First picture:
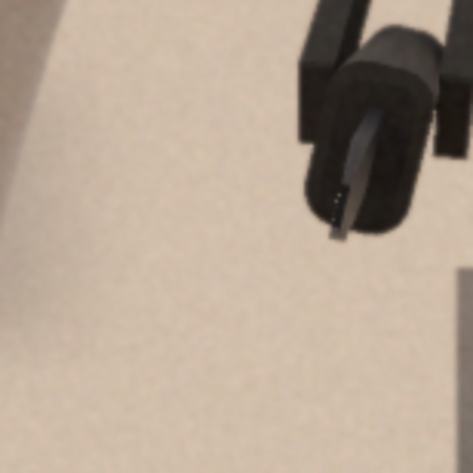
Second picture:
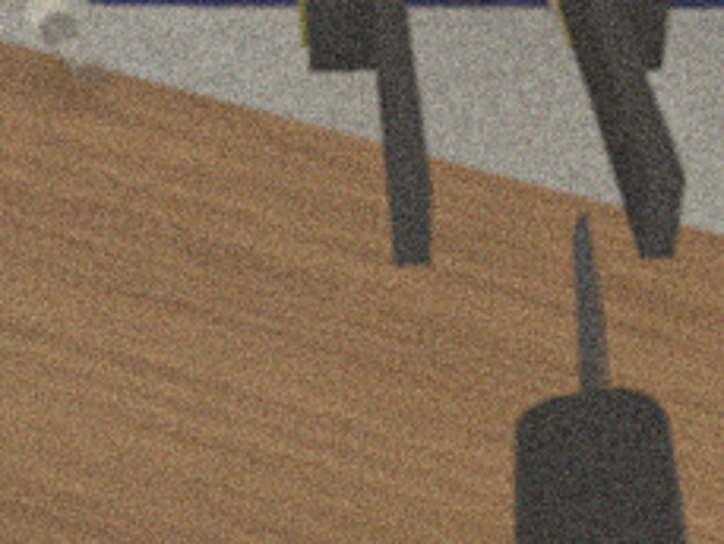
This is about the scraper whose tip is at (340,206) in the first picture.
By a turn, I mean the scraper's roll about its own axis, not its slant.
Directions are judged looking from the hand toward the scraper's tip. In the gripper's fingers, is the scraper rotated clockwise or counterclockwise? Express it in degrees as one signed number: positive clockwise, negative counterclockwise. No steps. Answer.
-8
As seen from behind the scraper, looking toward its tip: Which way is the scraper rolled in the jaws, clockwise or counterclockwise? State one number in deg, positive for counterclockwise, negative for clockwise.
8
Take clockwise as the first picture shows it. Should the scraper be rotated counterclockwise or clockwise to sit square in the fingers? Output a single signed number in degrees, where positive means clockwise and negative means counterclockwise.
-8
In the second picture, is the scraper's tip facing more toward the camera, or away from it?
away
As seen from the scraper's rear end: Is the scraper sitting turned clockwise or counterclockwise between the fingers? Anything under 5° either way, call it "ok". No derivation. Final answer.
counterclockwise
